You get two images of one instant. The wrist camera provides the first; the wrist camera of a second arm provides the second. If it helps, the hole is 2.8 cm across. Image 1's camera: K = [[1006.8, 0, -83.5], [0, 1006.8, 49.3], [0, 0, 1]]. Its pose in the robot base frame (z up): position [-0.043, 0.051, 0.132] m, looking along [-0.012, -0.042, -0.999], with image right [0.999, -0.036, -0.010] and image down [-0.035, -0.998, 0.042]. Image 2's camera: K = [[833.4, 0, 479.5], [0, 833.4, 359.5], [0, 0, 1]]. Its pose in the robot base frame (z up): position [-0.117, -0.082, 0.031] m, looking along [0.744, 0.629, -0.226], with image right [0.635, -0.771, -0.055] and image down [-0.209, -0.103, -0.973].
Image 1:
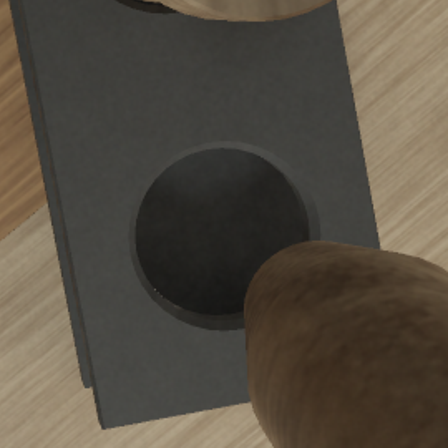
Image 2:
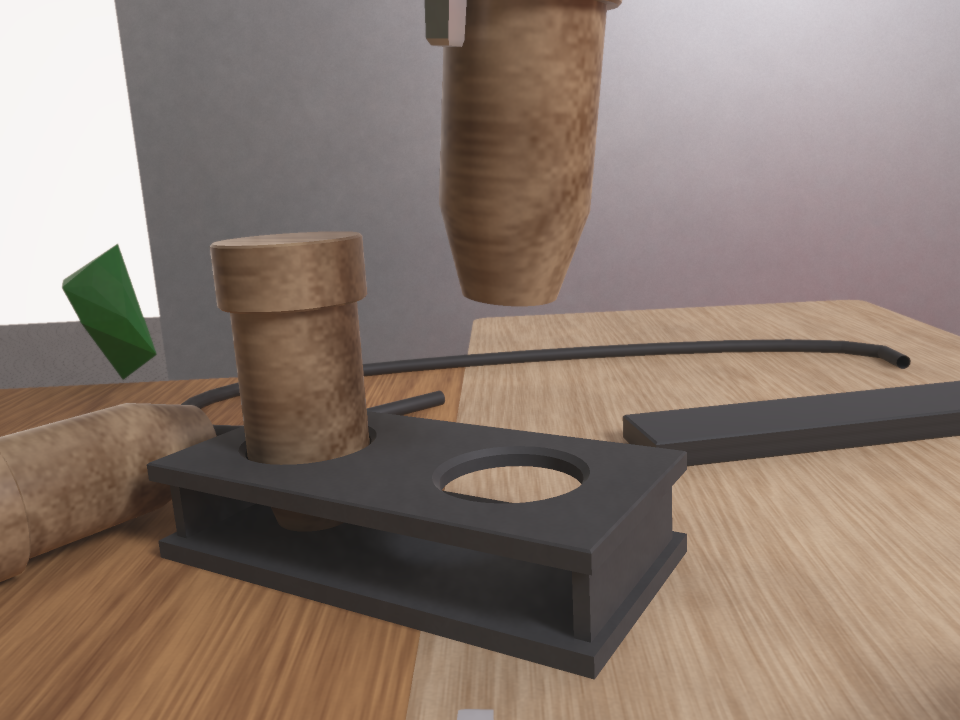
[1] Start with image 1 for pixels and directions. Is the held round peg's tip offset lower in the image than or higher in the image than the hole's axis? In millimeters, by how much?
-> lower, 1.0 mm
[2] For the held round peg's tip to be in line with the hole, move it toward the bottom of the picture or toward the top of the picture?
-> up
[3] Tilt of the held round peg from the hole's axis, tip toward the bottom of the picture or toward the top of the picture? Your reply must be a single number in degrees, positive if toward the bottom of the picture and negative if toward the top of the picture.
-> -7
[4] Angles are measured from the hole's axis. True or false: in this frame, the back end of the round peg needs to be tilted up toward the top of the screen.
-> True
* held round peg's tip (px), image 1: (313, 307)
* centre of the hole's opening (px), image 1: (224, 236)
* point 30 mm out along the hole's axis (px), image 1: (292, 289)
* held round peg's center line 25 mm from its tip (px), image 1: (409, 411)
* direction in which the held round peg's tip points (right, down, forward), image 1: [0.00, -0.17, 0.99]
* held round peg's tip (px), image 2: (509, 294)
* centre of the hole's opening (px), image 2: (510, 472)
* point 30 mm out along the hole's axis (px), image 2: (503, 319)
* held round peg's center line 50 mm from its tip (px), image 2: (525, 1)
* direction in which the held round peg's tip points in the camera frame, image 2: [-0.04, 0.95, 0.30]
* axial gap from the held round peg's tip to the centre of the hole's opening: 34.6 mm
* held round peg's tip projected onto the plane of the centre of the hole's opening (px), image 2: (517, 471)
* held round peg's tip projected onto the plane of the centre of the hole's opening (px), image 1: (230, 242)
